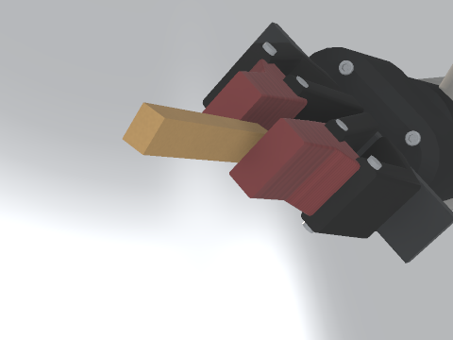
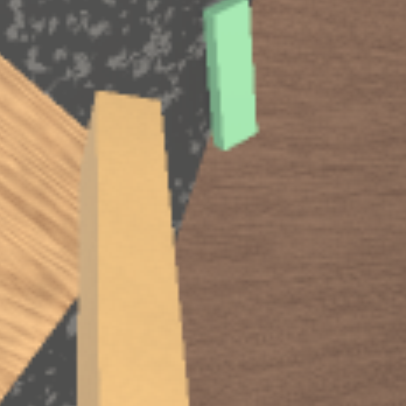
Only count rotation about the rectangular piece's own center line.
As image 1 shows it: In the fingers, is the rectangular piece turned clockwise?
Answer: No

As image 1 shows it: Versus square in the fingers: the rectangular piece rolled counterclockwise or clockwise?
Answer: Counterclockwise

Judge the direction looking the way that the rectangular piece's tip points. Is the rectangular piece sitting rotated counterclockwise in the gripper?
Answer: No

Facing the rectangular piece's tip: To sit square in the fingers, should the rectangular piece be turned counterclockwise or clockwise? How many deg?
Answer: Clockwise, 12°
